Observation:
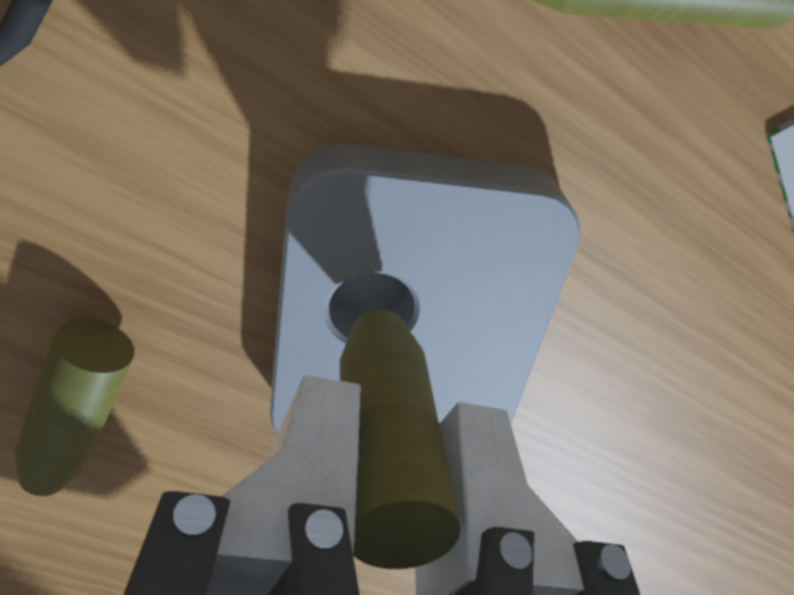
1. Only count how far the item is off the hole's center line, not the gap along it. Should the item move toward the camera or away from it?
away
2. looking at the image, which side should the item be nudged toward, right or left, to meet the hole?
left
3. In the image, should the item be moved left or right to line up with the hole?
Left
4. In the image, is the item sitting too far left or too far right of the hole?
Right
